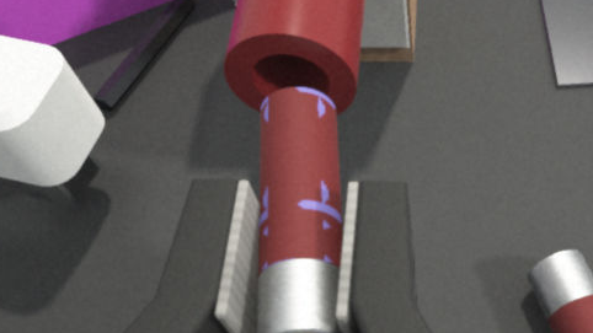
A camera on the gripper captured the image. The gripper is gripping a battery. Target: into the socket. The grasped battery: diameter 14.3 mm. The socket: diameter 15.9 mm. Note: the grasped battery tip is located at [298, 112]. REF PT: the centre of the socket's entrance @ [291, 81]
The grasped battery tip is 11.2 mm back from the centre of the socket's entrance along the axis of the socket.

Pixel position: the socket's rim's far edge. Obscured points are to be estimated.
[287, 105]
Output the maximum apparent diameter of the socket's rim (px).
80 px
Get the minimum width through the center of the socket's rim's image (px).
50 px
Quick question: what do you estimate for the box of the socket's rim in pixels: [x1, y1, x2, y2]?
[251, 54, 329, 106]
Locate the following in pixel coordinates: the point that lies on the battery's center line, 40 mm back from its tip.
[302, 294]
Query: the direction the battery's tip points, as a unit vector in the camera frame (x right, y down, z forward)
[-0.13, -0.85, 0.50]
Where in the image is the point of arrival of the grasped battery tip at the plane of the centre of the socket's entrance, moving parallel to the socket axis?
[305, 67]
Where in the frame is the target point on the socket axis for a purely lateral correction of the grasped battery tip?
[284, 125]
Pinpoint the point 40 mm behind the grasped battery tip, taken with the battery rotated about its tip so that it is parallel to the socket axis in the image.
[271, 301]
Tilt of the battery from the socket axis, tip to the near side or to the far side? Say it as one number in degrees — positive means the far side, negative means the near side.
5
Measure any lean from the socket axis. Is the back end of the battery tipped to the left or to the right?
right
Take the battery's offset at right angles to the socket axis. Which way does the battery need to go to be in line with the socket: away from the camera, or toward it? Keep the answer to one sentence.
It needs to go away from the camera.
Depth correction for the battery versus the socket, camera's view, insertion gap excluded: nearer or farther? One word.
farther
